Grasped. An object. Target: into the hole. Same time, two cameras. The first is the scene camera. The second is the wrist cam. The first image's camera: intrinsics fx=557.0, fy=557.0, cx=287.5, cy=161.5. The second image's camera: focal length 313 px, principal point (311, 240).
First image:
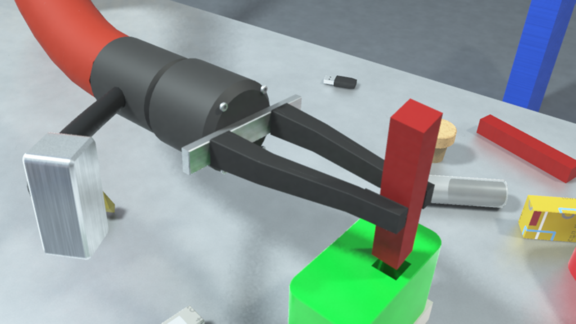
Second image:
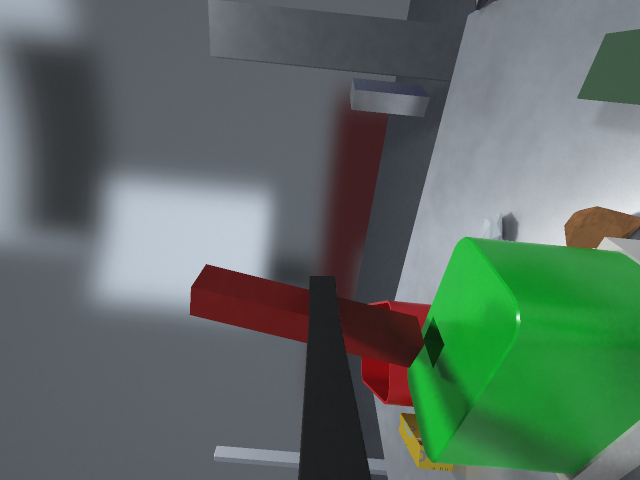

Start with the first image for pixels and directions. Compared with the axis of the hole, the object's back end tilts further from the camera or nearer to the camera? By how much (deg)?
Nearer, 9°
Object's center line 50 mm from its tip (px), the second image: (307, 315)
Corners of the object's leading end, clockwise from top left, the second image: (417, 316), (424, 344), (409, 368), (403, 339)
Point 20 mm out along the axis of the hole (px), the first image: (396, 239)
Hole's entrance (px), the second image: (433, 342)
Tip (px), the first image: (392, 252)
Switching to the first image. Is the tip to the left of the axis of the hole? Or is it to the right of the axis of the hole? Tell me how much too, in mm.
Left, 0.9 mm
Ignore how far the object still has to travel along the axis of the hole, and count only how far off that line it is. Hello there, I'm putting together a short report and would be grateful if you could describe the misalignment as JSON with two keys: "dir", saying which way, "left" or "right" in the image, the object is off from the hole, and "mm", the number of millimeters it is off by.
{"dir": "left", "mm": 0.9}
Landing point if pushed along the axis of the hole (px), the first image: (389, 264)
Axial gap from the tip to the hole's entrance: 9.3 mm
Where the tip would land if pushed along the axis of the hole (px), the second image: (433, 343)
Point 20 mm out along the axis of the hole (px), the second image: (389, 338)
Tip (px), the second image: (413, 341)
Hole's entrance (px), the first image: (391, 264)
